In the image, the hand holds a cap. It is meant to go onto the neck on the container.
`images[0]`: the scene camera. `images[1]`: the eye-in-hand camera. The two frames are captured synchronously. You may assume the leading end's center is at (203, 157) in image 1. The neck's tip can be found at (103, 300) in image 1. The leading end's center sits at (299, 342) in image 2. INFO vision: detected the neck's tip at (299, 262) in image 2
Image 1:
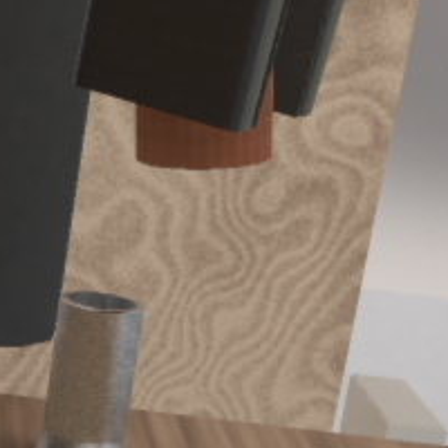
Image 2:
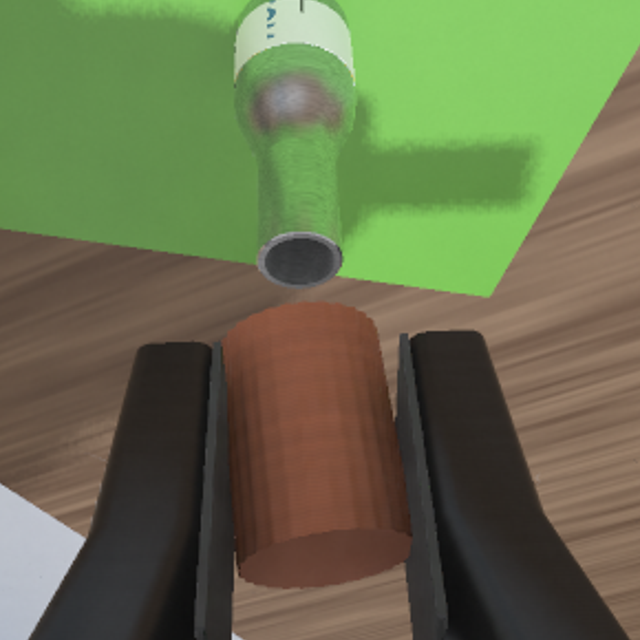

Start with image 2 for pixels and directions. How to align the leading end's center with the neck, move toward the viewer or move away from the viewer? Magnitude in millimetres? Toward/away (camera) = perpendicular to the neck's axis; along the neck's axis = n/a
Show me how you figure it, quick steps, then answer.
Image 2: leading end at (299, 342), neck at (299, 262)
Image 1: leading end at (203, 157), neck at (103, 300)
Let g be the gap along the axis, d the offset away from image 2's camera, and s the offset to the right in image 2
s ≈ -0.4 mm
In image 2 it looks 9.3 mm out along the axis: 0.75 g + 0.66 d = 9.3
In image 1 it looks 10.5 mm across the axis (right is positive): -0.94 d - 0.35 s = 10.5
Solving: g = 22.1 mm, d = -11.0 mm
Answer: away, 11.0 mm
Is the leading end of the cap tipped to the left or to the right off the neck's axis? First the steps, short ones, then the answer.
Leading end at (299, 342)
20 mm back along its center line: (322, 514)
If it were straight, that would be at (303, 504)
The difference has a component of 18.2 px to the right
At about 9.84 px/mm, that's 18.2 / 9.84 = 1.8 mm
Its rear end leans asin(1.8 / 20) = 5° that way, so its leading end points to the left
Answer: left
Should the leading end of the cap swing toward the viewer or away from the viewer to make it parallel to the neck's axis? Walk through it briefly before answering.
Leading end at (299, 342)
20 mm back along its center line: (322, 514)
If it were straight, that would be at (303, 504)
The difference has a component of 12.9 px away from the viewer
At about 4.72 px/mm, that's 12.9 / 4.72 = 2.7 mm
Its rear end leans asin(2.7 / 20) = 8° that way, so its leading end points toward the viewer
Answer: away
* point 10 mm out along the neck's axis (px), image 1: (113, 230)
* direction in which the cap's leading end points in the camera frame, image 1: [0.03, 0.92, 0.39]
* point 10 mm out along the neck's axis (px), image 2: (301, 319)
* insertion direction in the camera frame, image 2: [-0.05, -0.70, 0.71]
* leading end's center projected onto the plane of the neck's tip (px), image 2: (295, 206)
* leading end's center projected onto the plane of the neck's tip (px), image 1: (177, 317)
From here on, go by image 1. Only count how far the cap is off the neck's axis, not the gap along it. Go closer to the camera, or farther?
Farther.
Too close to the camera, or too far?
Too close.
